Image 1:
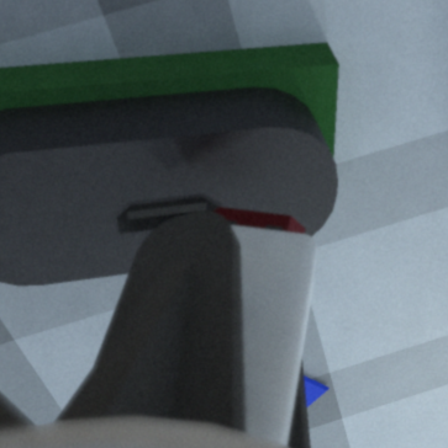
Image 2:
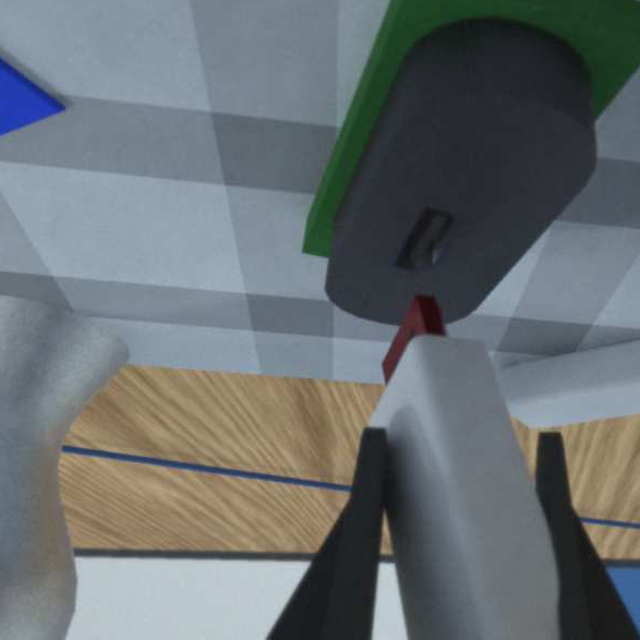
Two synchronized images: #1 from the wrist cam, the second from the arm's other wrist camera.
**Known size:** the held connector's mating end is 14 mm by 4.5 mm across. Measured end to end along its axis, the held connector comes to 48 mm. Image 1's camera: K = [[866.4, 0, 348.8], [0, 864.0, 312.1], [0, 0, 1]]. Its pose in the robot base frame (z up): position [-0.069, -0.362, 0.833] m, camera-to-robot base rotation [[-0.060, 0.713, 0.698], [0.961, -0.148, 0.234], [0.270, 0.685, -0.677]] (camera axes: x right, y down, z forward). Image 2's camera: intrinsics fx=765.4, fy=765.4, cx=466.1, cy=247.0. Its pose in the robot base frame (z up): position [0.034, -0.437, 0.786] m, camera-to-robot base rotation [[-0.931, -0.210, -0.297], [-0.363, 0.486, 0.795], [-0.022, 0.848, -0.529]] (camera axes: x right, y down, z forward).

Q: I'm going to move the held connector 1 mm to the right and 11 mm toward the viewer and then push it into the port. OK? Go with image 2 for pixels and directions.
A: No. Tilt the held connector's tail end 14° to the left and 17° away from the viewer, pivoting on its tip. Roll it 4° anticlockwise, as seen from its tail end. Then make that move, and push it straight in.
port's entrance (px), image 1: (168, 214)
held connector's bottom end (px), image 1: (254, 224)
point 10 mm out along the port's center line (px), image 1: (177, 259)
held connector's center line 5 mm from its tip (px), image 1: (249, 243)
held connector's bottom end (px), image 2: (412, 330)
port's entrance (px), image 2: (427, 243)
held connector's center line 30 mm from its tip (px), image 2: (463, 533)
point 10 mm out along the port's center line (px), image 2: (423, 312)
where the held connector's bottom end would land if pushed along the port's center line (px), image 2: (415, 285)
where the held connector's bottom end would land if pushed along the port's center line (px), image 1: (245, 193)
